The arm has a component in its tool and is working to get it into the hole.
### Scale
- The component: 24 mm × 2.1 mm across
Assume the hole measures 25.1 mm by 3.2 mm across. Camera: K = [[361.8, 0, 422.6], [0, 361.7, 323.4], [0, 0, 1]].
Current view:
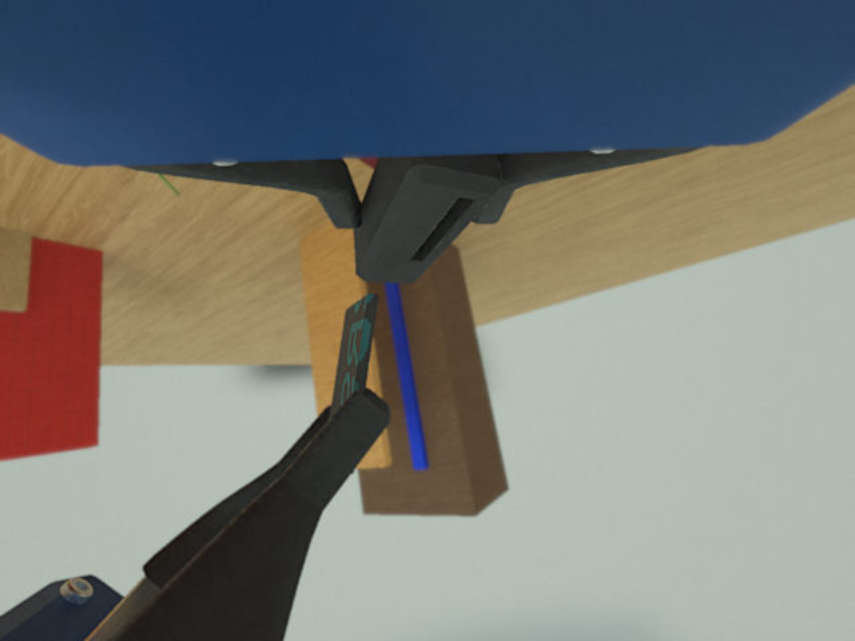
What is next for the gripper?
Tilt the component's tail end 12 degrees right and 8 degrees toward the camera, pivoting on its leading end. Move the component 17 mm right and 8 mm toward the camera. Then push it straight in.
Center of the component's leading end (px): (360, 302)
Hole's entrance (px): (438, 235)
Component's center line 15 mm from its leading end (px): (349, 372)
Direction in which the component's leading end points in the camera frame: [0.12, -0.98, 0.14]
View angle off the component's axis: 80 degrees
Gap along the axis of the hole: 10 mm
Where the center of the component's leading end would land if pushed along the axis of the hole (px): (357, 259)
